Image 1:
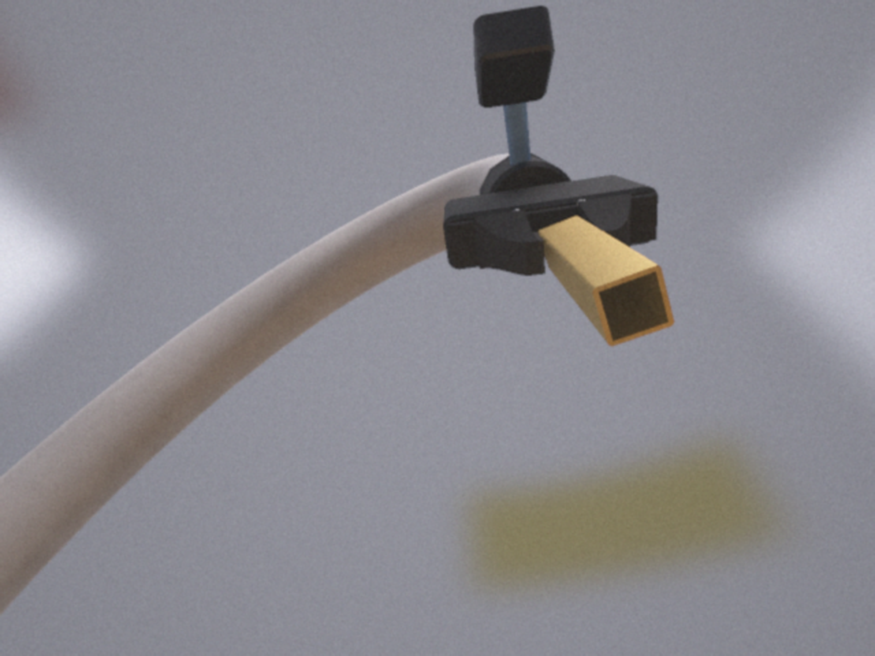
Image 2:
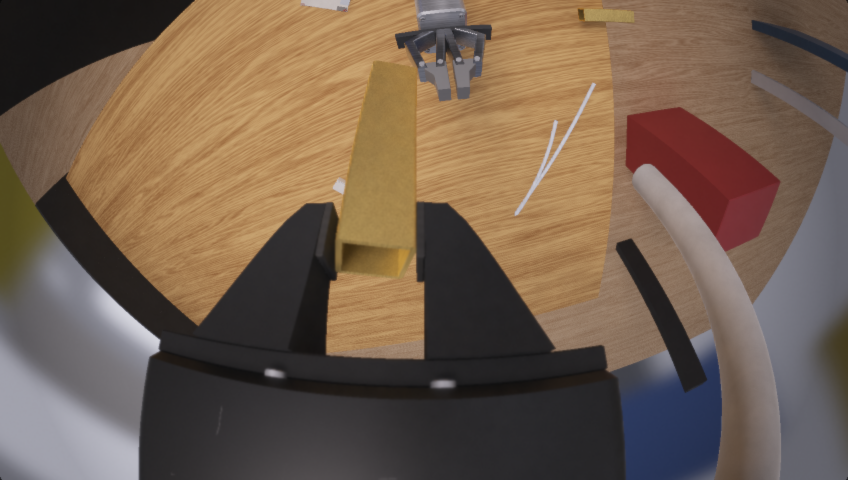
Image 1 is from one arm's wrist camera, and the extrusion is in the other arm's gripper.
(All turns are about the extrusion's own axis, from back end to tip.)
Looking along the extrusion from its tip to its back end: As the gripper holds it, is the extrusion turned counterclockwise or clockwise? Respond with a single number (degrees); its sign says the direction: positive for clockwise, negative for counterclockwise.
-14
